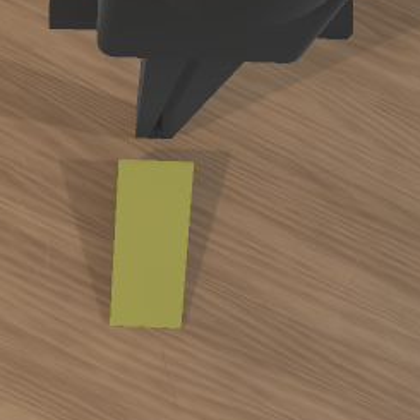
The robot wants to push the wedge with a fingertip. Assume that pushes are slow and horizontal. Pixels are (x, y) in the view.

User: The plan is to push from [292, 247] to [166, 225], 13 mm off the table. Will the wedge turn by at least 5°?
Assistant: No
